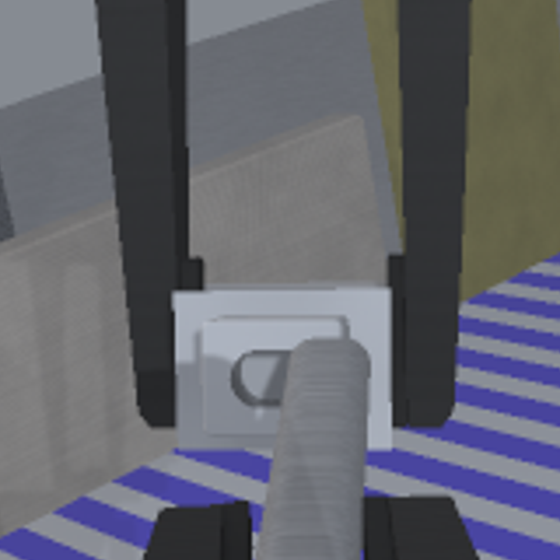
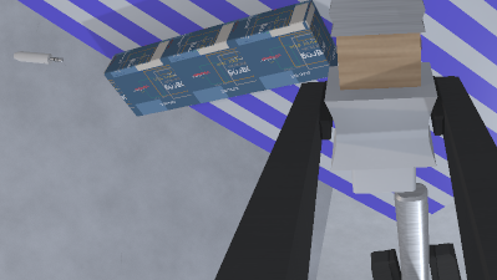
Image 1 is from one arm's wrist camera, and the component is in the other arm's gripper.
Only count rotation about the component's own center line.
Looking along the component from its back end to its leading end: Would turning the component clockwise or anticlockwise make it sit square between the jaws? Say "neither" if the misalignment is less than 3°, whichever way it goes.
neither
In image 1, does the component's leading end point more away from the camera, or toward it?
toward
